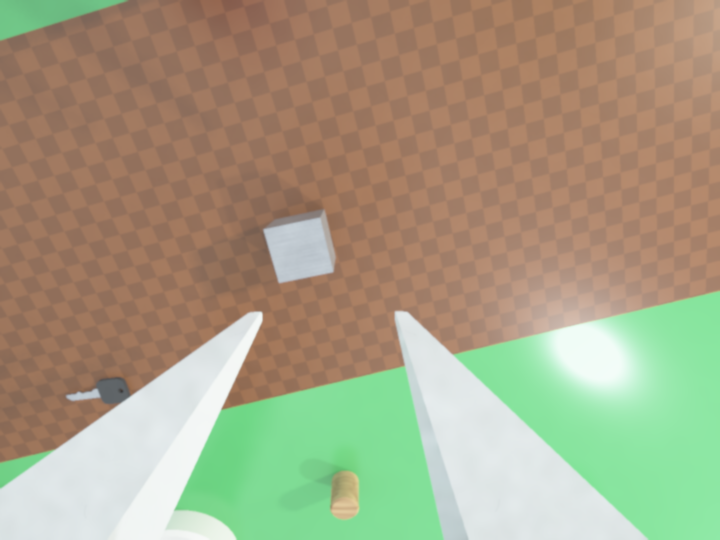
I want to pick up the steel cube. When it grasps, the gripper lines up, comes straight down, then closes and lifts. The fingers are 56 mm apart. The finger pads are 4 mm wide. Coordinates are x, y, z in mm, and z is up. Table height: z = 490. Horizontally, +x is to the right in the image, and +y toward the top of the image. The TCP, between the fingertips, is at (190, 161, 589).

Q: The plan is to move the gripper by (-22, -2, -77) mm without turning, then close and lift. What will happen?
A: It's held firmly, and lifts cleanly.
